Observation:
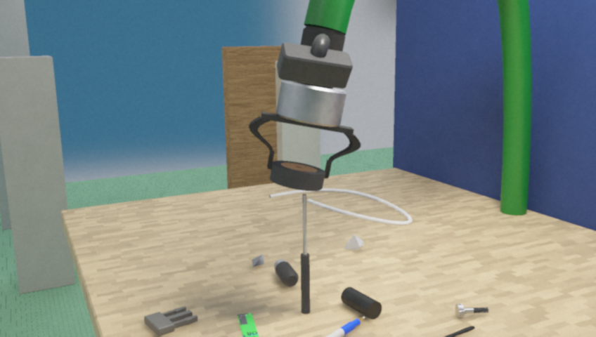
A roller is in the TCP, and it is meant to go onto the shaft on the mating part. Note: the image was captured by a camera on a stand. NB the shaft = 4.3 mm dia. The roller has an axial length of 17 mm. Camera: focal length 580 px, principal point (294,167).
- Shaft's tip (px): (304,194)
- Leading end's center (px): (295,183)
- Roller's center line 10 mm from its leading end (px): (297,174)
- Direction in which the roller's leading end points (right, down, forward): [-0.18, 0.97, 0.18]
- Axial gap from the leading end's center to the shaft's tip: 12 mm
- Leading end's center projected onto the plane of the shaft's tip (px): (296,194)

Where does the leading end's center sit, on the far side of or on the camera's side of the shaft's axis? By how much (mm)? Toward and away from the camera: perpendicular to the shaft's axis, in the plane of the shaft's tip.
Hard to tell from this view: probably between 5 mm to the camera's side and 12 mm to the far side. A closer look or another angle would help.

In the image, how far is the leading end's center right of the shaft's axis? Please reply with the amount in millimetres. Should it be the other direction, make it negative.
-9

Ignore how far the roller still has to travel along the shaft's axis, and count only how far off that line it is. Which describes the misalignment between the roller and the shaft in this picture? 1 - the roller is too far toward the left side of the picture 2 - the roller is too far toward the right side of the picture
1

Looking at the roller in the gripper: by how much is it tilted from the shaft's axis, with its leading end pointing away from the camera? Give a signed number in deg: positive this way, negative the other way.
-2

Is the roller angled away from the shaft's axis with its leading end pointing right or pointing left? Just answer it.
Left

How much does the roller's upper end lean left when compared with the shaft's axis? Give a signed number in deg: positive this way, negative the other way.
-11
